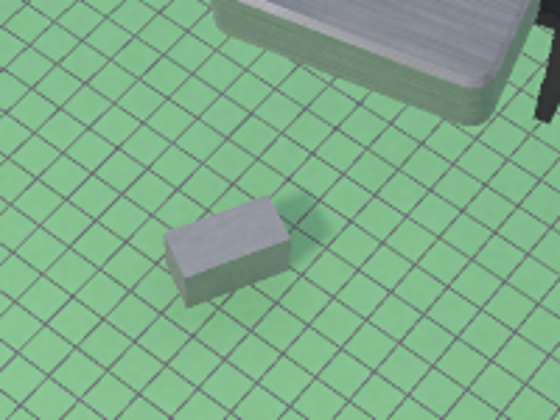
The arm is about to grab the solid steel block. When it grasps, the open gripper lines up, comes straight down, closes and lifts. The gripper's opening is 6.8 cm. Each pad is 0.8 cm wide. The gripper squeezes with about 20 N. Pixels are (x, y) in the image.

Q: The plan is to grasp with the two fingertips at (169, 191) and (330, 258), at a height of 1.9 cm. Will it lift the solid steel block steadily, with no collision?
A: Yes
